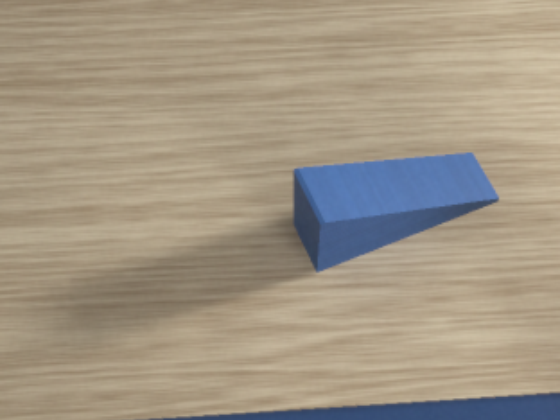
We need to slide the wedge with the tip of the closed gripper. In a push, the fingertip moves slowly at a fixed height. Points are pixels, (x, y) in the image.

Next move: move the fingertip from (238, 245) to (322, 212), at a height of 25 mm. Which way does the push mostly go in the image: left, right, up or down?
right

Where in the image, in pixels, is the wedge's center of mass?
(373, 205)

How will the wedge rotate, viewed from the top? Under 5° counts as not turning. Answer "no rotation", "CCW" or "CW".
no rotation
